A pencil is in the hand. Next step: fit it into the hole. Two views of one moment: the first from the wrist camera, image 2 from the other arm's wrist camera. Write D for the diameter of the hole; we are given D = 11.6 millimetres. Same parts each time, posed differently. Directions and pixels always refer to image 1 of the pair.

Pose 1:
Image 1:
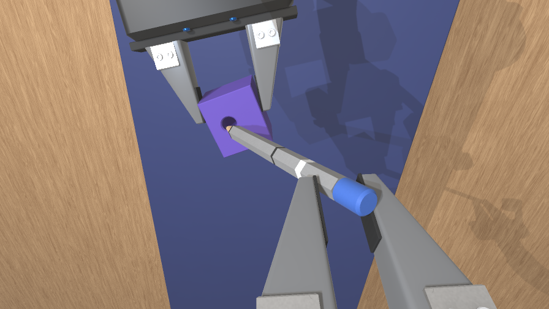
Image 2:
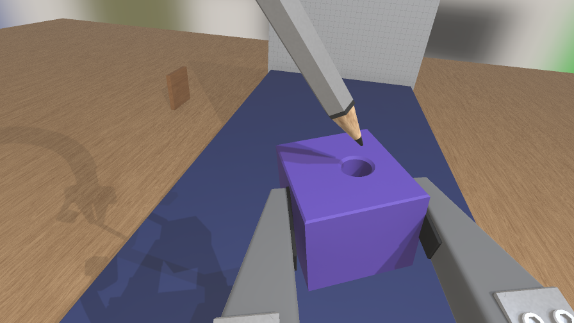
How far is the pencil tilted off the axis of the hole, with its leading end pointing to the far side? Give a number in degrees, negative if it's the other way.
17.2

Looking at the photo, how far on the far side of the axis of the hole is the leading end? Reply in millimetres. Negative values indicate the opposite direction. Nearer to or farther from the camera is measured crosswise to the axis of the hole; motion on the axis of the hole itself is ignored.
-1
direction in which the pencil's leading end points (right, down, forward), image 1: [-0.49, -0.27, 0.83]

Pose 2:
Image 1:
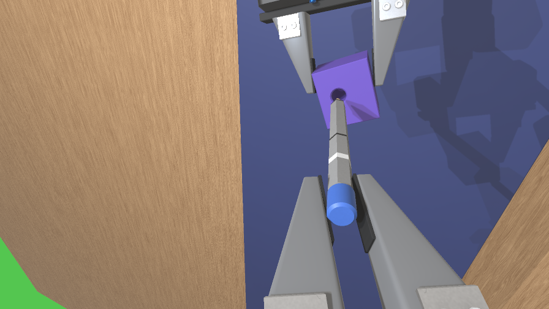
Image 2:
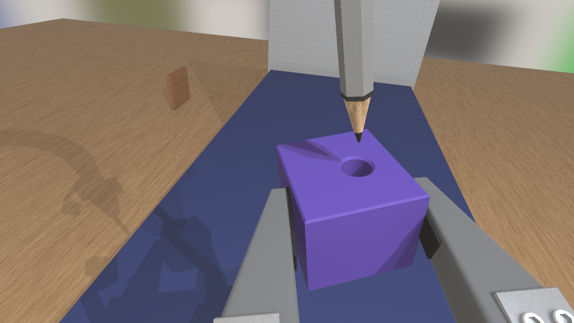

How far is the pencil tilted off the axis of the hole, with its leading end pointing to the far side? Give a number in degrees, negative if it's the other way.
1.6

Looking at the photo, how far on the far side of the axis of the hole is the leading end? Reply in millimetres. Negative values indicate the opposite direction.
-2
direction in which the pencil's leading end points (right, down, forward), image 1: [0.18, -0.46, 0.87]
